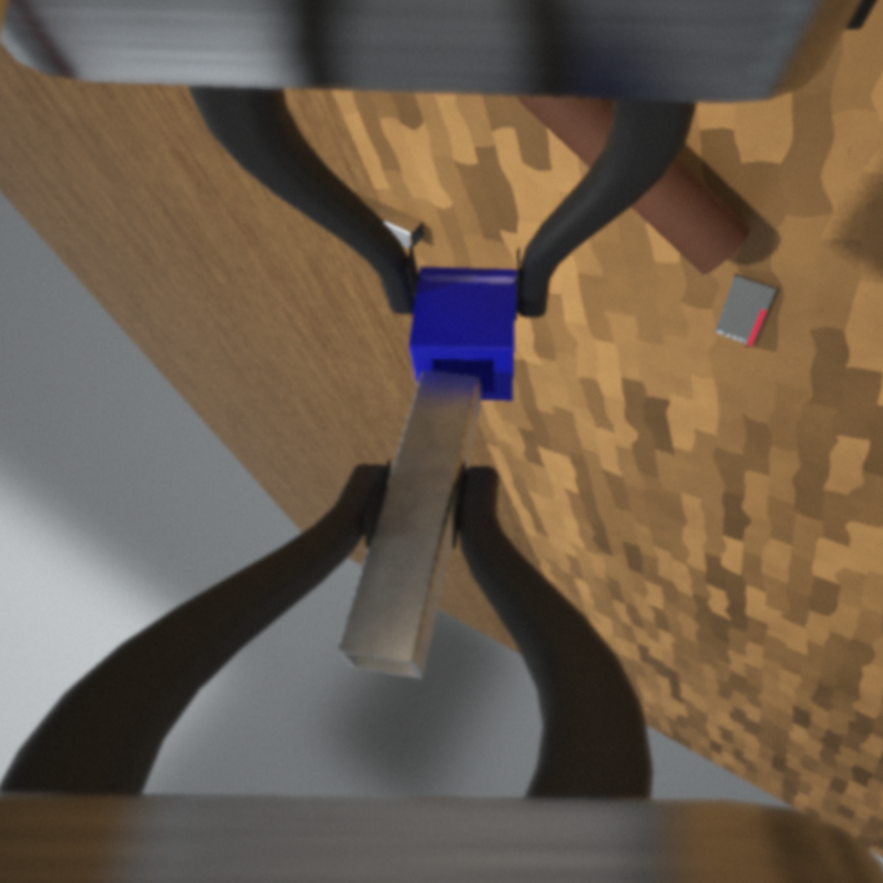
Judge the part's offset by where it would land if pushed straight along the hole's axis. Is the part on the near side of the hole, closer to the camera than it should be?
No
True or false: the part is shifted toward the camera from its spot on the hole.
False
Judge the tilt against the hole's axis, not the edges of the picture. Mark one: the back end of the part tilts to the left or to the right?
left
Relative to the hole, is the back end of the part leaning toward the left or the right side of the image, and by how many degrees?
Toward the left side, 8 degrees
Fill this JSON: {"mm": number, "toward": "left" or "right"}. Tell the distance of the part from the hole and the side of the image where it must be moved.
{"mm": 2.8, "toward": "right"}
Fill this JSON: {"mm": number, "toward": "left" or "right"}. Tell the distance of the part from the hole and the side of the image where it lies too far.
{"mm": 2.8, "toward": "left"}
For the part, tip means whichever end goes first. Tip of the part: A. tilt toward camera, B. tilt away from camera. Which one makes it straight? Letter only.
A
